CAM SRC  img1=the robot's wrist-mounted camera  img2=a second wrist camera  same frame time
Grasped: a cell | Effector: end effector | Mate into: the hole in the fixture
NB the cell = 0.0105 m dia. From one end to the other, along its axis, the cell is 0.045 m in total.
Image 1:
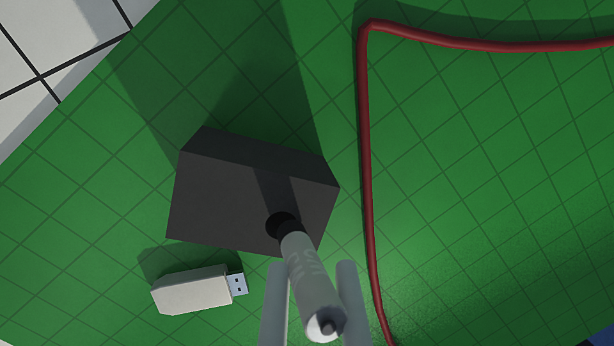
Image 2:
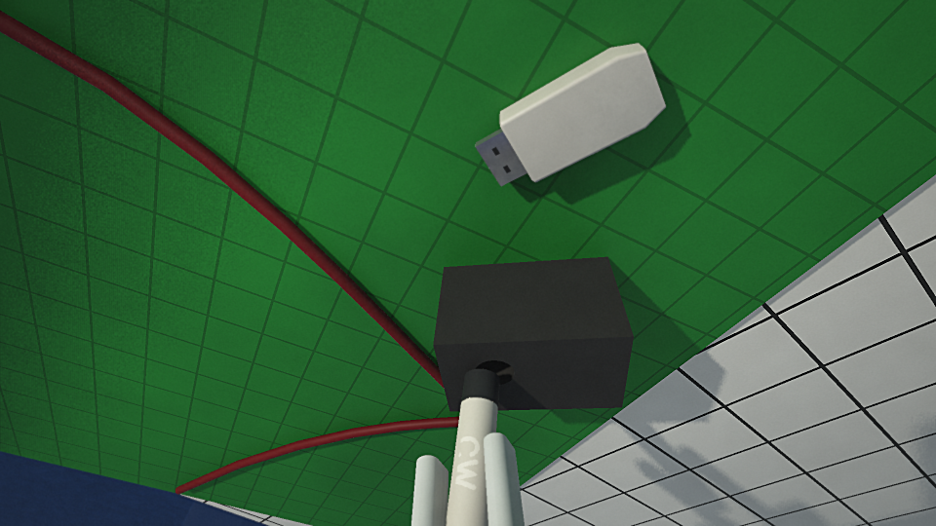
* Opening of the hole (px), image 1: (281, 225)
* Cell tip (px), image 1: (290, 232)
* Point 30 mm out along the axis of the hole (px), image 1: (286, 286)
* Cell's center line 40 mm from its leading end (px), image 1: (322, 312)
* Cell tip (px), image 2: (482, 376)
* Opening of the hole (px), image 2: (494, 373)
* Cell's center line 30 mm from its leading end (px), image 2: (471, 484)
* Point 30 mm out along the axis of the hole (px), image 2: (494, 473)
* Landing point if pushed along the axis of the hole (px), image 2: (482, 372)
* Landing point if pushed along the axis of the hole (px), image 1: (290, 229)

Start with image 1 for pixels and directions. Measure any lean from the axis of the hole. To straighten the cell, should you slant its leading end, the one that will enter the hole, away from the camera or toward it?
toward

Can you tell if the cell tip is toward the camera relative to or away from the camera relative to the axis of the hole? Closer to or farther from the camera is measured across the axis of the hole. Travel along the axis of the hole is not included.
Away

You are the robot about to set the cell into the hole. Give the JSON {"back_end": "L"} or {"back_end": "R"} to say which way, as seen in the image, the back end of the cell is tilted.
{"back_end": "R"}

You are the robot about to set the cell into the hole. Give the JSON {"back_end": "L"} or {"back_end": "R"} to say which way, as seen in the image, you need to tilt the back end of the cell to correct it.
{"back_end": "L"}
